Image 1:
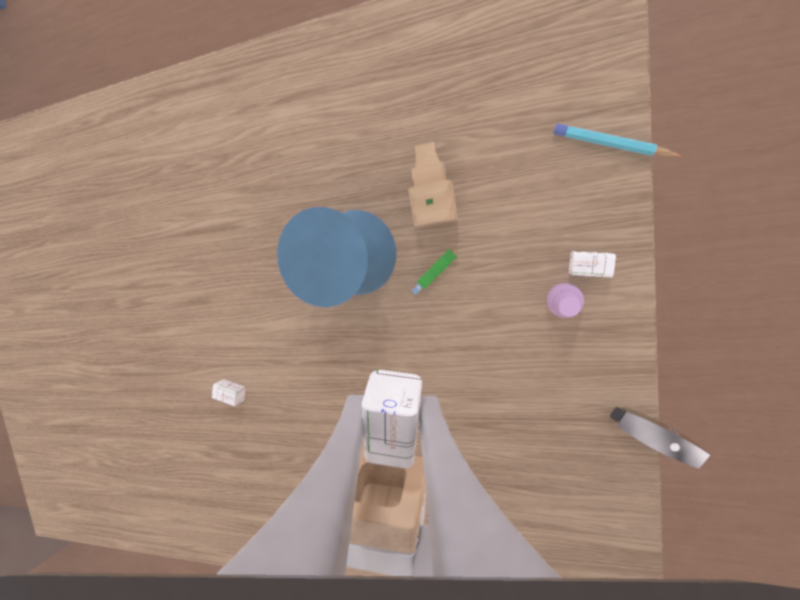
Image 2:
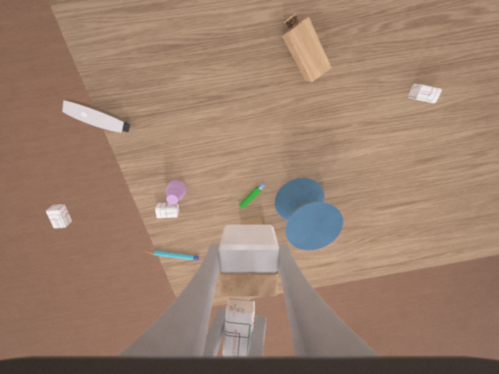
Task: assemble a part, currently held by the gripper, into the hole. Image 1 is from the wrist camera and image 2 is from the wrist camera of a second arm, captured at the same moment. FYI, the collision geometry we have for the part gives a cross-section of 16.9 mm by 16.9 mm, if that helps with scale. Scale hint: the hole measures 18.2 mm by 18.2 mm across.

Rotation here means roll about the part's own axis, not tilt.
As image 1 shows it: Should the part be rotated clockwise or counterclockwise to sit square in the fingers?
counterclockwise

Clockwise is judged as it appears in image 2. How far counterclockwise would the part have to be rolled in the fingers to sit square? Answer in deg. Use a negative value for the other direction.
-9
